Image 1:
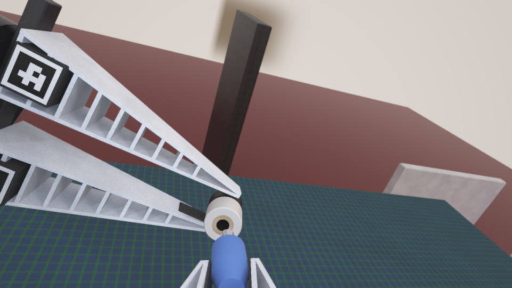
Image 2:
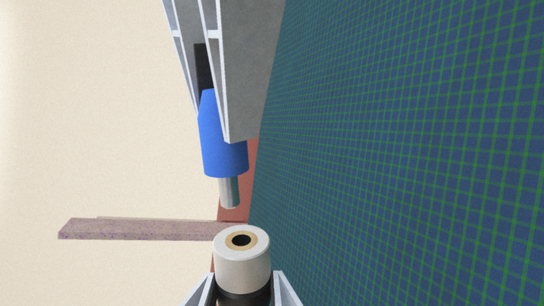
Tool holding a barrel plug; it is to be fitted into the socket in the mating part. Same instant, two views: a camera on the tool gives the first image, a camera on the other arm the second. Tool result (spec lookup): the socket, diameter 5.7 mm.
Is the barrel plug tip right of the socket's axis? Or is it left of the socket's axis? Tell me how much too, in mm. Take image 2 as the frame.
2.5 mm left
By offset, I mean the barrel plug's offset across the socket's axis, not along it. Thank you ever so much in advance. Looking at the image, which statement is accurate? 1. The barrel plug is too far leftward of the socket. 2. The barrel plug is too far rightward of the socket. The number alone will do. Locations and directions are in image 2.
1
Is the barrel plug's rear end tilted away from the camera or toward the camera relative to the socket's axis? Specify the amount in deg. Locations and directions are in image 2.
5° away
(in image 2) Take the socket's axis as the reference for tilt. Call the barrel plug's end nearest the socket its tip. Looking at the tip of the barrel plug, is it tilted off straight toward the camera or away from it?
Toward
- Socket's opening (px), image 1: (222, 225)
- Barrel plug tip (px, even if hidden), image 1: (227, 234)
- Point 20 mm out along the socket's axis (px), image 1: (219, 251)
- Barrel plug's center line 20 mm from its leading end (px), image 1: (229, 264)
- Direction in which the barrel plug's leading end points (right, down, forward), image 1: [-0.13, -0.22, 0.97]
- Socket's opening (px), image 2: (241, 240)
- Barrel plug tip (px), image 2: (230, 206)
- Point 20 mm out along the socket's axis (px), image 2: (238, 178)
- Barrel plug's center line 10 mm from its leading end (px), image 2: (227, 173)
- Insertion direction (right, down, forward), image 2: [0.01, 0.93, 0.36]
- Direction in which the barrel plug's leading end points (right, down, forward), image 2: [0.06, 0.96, 0.29]
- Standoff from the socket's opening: 10.7 mm
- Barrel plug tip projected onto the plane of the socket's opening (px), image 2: (232, 237)
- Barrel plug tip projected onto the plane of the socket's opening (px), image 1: (228, 221)
